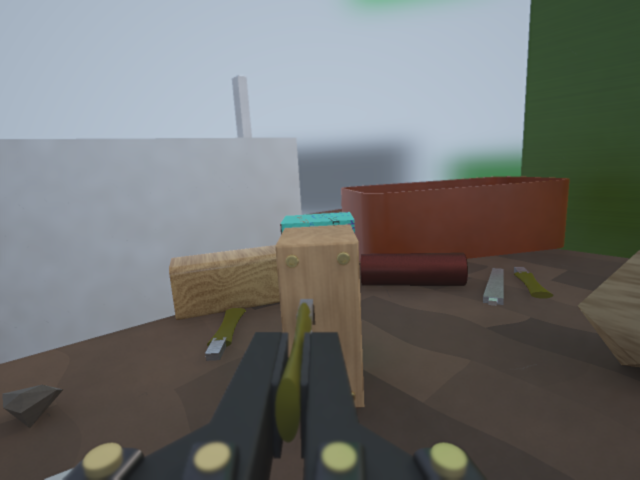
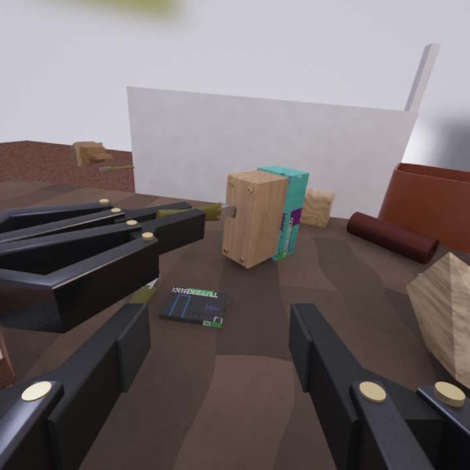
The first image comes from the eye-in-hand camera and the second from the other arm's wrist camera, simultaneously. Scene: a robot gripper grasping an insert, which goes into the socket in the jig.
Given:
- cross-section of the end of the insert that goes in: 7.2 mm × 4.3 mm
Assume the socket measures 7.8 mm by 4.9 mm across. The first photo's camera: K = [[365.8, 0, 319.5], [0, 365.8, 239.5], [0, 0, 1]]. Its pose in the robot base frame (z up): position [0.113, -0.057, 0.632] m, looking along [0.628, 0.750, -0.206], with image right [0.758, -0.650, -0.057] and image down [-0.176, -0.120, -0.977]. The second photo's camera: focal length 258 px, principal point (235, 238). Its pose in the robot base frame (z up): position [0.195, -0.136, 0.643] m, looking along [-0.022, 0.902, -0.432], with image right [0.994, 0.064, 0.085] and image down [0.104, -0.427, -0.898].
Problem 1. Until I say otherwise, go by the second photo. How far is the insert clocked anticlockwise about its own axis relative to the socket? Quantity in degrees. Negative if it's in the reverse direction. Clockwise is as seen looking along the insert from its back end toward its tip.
-3
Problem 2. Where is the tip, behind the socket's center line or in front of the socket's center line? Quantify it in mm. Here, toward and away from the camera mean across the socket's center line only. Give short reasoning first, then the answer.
The second photo: tip at (233, 209), socket at (233, 212)
The first photo: tip at (306, 308), socket at (307, 315)
Let g be the gap along the axis, d the offset away from the second photo's camera, and s the offset downward in the second photo
s ≈ -2.4 mm
In the second photo it looks -0.5 mm out along the axis: 0.73 g + 0.69 d + 0.01 s = -0.5
In the first photo it looks -0.5 mm across the axis (right is positive): -0.82 d + 0.58 s = -0.5
Solving: g = 0.4 mm, d = -1.1 mm
Answer: In front, 1.1 mm
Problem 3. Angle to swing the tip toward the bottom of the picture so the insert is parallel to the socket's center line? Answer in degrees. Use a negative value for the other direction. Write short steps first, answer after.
Tip at (233, 209)
20 mm back along its center line: (212, 212)
If it were straight, that would be at (212, 214)
The difference has a component of 2.0 px toward the top of the picture
At about 1.51 px/mm, that's 2.0 / 1.51 = 1.3 mm
Its back end leans asin(1.3 / 20) = 4° that way, so its tip points toward the bottom of the picture
Answer: -4
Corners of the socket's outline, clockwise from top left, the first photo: (300, 305), (314, 304), (315, 325), (301, 325)
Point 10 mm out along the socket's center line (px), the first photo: (306, 327)
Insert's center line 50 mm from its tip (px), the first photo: (292, 384)
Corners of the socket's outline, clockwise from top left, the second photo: (231, 206), (236, 208), (235, 218), (230, 216)
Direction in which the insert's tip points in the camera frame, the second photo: [0.71, -0.19, 0.68]
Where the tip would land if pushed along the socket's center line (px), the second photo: (233, 209)
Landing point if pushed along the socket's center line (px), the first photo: (306, 308)
